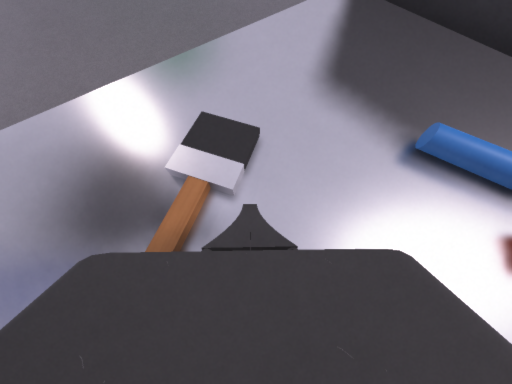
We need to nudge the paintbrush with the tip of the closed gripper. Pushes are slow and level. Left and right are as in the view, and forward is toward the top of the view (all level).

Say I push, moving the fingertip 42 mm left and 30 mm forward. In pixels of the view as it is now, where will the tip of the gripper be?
(201, 175)

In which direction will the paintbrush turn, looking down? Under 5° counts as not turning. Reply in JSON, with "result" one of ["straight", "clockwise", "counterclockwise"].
{"result": "straight"}
